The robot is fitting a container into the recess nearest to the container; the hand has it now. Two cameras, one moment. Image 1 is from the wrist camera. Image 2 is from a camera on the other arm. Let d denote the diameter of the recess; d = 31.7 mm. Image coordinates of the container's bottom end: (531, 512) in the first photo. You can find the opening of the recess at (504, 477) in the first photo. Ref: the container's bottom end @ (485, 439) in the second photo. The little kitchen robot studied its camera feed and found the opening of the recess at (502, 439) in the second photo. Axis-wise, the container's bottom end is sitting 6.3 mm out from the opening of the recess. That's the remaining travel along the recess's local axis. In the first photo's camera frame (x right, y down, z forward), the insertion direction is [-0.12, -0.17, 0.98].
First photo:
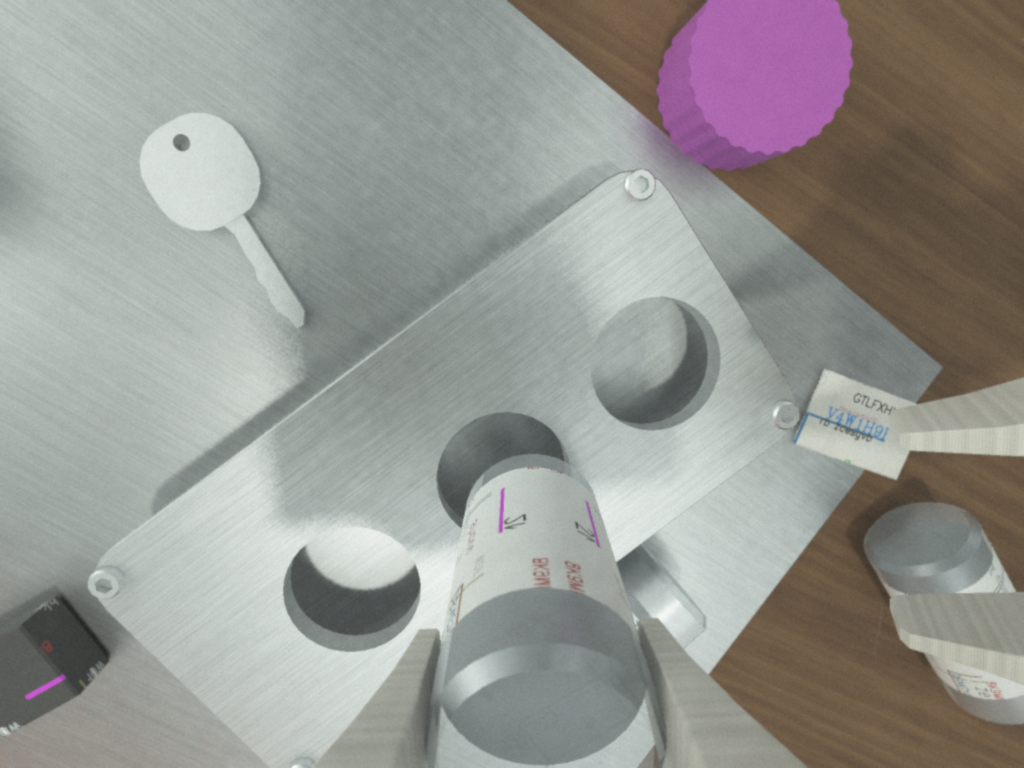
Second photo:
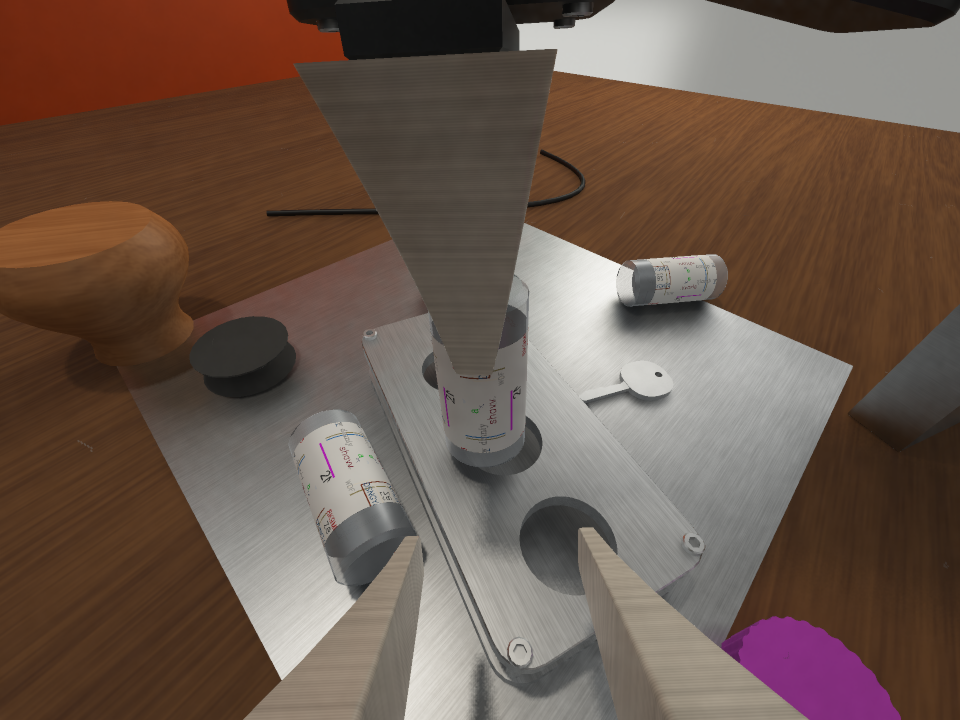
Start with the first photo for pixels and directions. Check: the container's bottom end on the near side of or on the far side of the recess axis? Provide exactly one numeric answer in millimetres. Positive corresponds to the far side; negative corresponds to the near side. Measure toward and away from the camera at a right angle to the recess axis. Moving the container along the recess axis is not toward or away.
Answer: 7.6
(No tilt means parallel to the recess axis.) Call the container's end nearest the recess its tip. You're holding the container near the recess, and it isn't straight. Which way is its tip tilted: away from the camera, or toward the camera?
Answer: toward
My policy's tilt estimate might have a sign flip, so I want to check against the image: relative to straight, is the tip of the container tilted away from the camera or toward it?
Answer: The tip is tilted toward the camera.
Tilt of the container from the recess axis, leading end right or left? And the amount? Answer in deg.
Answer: Right, 8°
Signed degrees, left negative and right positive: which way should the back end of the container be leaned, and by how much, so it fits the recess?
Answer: +8°
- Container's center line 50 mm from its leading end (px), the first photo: (541, 676)
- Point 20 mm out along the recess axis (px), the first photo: (515, 510)
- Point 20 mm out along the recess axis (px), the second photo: (505, 407)
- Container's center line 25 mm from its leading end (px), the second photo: (482, 388)
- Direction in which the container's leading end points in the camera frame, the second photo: [0.04, 0.81, 0.59]
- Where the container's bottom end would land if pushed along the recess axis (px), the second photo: (484, 448)
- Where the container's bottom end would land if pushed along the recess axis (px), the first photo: (527, 501)
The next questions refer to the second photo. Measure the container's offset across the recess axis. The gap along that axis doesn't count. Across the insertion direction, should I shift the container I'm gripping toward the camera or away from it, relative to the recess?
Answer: I should shift it away from the camera.
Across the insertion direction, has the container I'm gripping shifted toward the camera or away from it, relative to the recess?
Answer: It has shifted toward the camera.
